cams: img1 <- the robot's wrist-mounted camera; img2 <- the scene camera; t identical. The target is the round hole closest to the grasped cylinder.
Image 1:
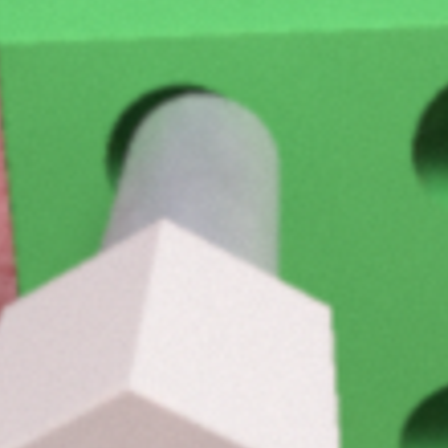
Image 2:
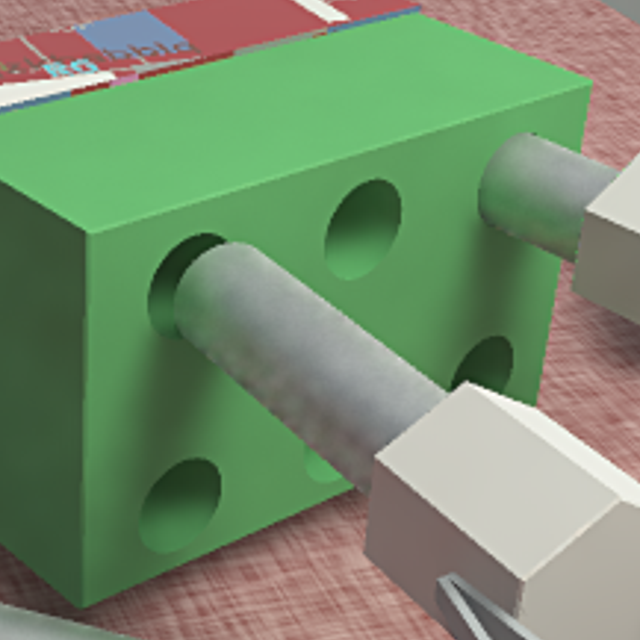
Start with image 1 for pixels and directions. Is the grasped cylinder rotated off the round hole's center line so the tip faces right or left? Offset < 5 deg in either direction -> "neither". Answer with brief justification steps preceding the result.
Tip at [204, 166]
50 mm back along its center line: [185, 292]
If it were straight, that would be at [252, 291]
The difference has a component of 63.3 px left
At about 8.01 px/mm, that's 63.3 / 8.01 = 7.9 mm
Its tail end leans asin(7.9 / 50) = 9° that way, so its tip points right
Answer: Right
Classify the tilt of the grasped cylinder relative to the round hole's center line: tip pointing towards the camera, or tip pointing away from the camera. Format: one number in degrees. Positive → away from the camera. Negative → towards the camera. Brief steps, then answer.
Tip at [204, 166]
50 mm back along its center line: [185, 292]
If it were straight, that would be at [252, 291]
The difference has a component of 20.5 px towards the camera
At about 7.41 px/mm, that's 20.5 / 7.41 = 2.8 mm
Its tail end leans asin(2.8 / 50) = 3° that way, so its tip points away from the camera
Answer: 3
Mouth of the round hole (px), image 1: [180, 159]
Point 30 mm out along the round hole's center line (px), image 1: [204, 226]
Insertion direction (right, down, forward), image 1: [-0.17, -0.50, 0.85]
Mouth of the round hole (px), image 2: [192, 287]
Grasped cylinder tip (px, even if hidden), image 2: [217, 290]
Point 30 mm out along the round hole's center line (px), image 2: [291, 346]
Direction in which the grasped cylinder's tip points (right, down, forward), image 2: [-0.49, -0.46, 0.74]
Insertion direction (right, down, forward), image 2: [-0.63, -0.42, 0.66]
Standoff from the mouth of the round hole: 4.2 mm
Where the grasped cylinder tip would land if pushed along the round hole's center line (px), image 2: [204, 282]
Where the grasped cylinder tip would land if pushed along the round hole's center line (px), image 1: [201, 157]
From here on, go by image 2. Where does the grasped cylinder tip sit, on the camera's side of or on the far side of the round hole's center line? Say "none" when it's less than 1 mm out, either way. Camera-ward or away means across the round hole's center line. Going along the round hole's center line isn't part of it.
Far side
